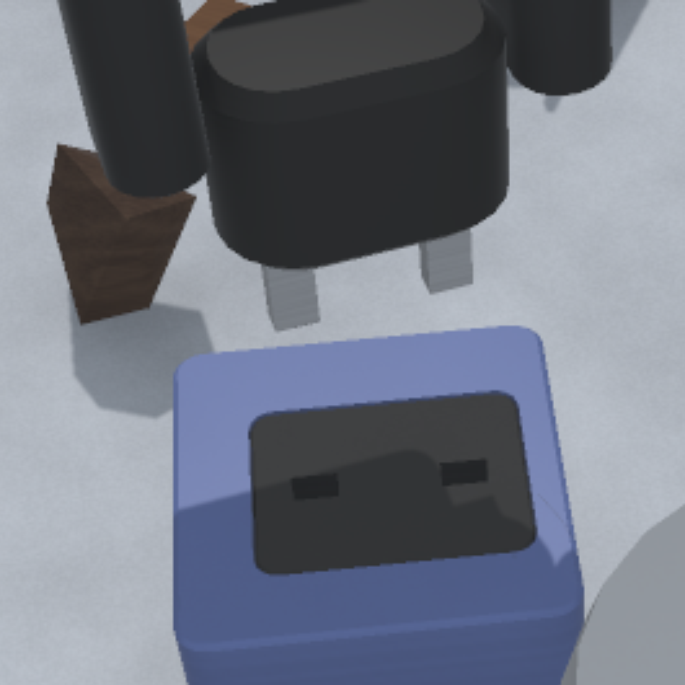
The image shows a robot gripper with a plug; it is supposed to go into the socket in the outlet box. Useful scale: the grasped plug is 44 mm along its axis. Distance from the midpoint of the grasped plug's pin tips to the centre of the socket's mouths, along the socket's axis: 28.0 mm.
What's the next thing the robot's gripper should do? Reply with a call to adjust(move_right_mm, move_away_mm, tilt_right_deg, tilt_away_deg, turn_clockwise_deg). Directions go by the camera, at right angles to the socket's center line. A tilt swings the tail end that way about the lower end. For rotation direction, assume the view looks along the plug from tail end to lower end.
adjust(-0.2, -7.5, -1, 0, 13)
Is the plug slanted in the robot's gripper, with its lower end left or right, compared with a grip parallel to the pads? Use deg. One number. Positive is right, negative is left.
-1
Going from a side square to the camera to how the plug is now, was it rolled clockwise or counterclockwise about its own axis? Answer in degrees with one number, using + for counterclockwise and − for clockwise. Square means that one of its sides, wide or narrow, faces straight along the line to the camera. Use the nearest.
13
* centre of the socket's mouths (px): (389, 479)
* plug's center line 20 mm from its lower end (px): (360, 186)
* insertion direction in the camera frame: [0.02, 0.63, 0.78]
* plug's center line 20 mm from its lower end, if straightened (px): (358, 186)
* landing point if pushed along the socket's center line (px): (387, 442)
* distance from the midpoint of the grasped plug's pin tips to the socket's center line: 7.5 mm
